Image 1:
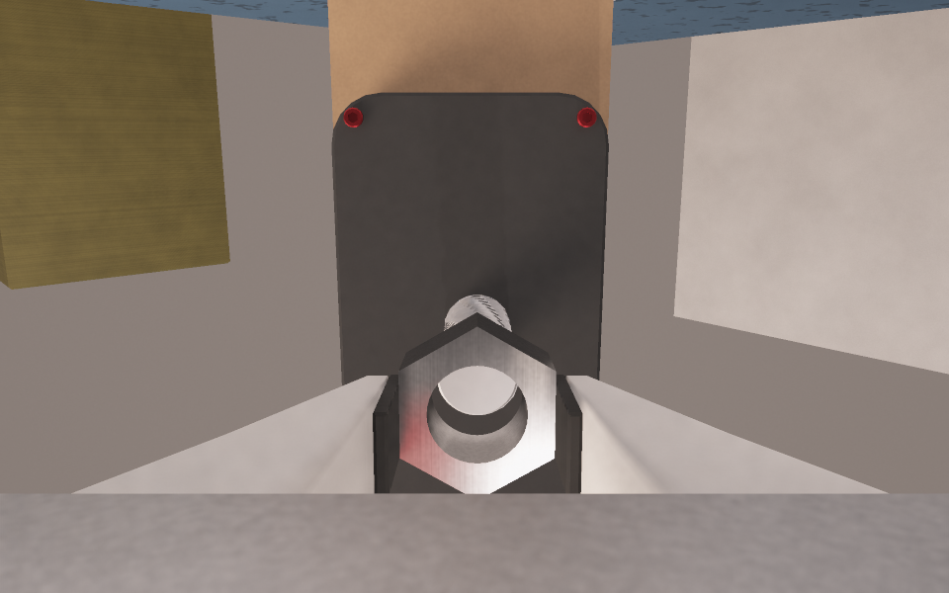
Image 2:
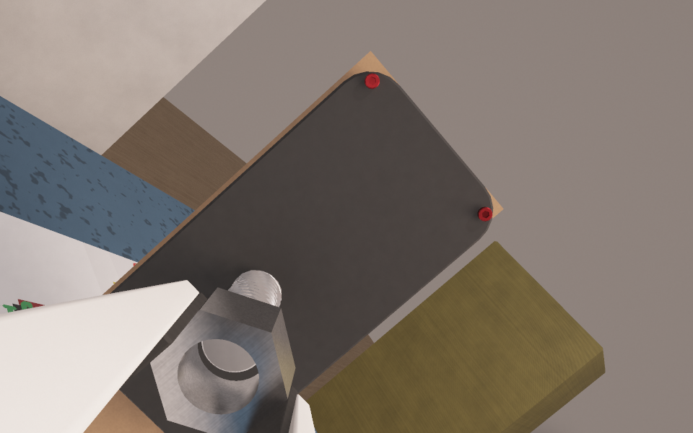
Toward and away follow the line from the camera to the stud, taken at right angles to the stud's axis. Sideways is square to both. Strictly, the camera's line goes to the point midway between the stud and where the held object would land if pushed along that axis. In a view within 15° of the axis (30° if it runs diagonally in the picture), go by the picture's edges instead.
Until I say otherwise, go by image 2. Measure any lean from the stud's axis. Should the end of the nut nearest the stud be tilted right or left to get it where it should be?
left

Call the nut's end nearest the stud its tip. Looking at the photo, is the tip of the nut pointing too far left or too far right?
It's pointing too far right.

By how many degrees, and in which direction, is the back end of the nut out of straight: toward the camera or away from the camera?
3.5°, away from the camera

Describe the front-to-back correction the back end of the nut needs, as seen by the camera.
Leaning toward the camera

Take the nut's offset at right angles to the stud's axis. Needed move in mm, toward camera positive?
-1.0 mm

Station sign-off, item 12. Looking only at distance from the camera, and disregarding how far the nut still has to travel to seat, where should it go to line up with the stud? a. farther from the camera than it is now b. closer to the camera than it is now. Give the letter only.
a
